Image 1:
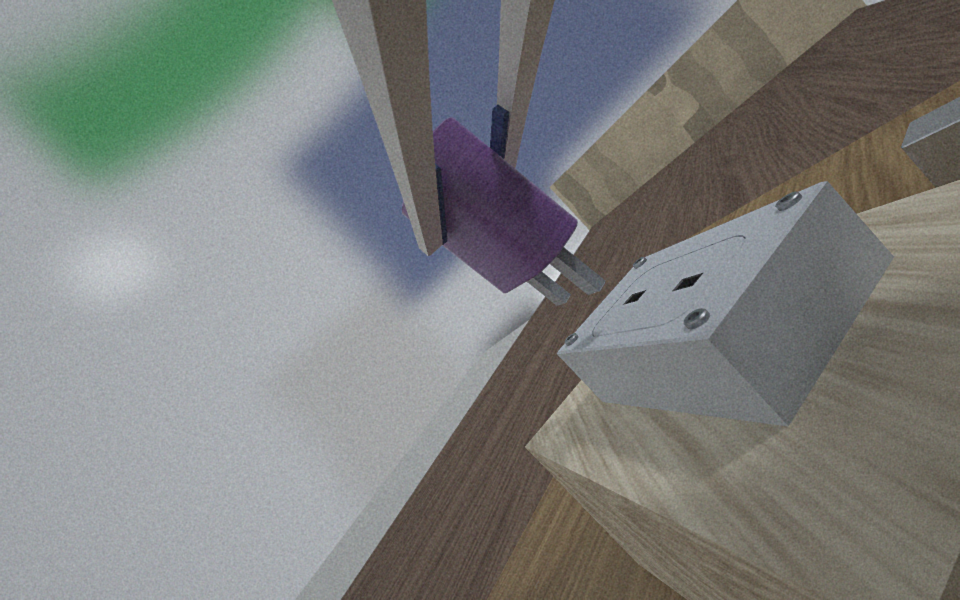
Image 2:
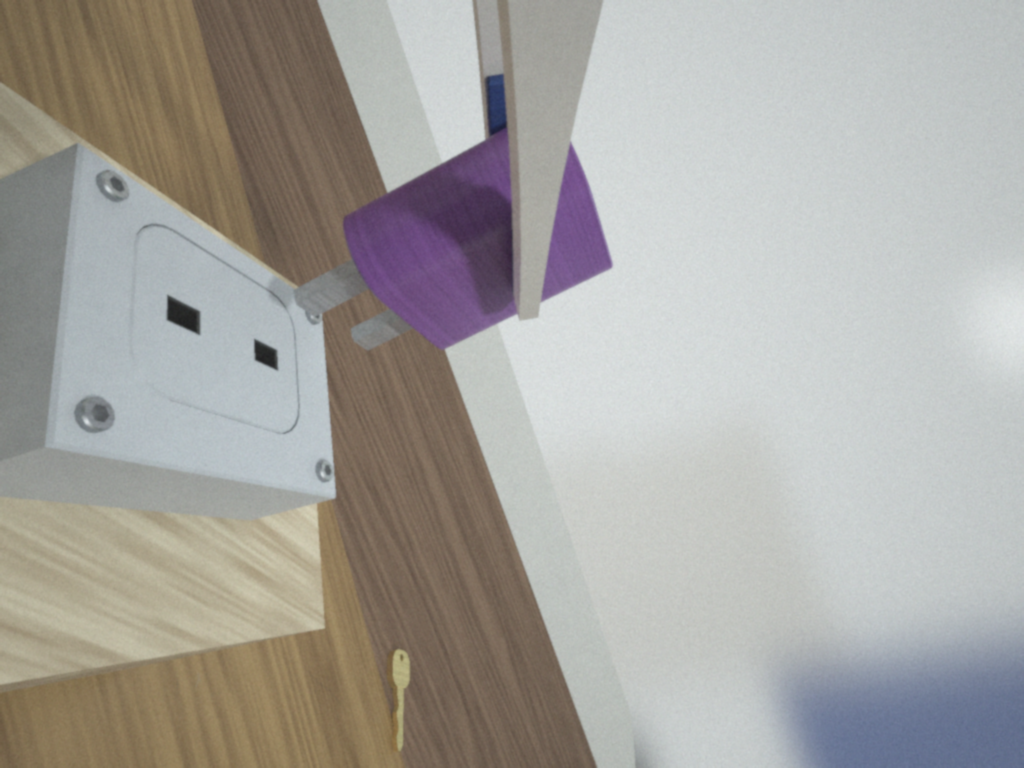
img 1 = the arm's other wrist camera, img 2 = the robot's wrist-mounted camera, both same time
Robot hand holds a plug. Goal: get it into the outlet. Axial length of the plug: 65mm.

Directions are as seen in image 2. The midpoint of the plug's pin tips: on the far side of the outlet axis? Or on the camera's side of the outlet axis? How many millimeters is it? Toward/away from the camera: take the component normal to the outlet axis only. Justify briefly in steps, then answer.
Image 2: leading end at [332, 323], outlet at [228, 337]
Image 1: leading end at [579, 295], outlet at [658, 290]
Let g be the gap along the axis, d the offset away from image 2's camera, and s the offset downward in image 2
s ≈ 4.5 mm
In image 2 it looks 21.6 mm out along the axis: 0.81 g + 0.59 d - 0.01 s = 21.6
In image 1 it looks -18.9 mm across the axis (right is positive): -0.94 d + 0.34 s = -18.9
Solving: g = 10.9 mm, d = 21.7 mm
Answer: far side, 21.7 mm
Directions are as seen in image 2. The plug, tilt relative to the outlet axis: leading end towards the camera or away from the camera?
towards
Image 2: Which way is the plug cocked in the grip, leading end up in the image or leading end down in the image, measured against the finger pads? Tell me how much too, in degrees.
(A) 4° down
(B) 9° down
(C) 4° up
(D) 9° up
B
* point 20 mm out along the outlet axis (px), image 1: [611, 240]
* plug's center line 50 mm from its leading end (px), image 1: [460, 200]
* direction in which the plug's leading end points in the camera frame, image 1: [0.79, 0.61, 0.09]
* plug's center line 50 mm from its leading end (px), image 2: [523, 226]
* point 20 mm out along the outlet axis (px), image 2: [314, 307]
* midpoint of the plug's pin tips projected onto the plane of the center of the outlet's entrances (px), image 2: [292, 337]
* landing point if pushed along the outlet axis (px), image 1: [602, 319]
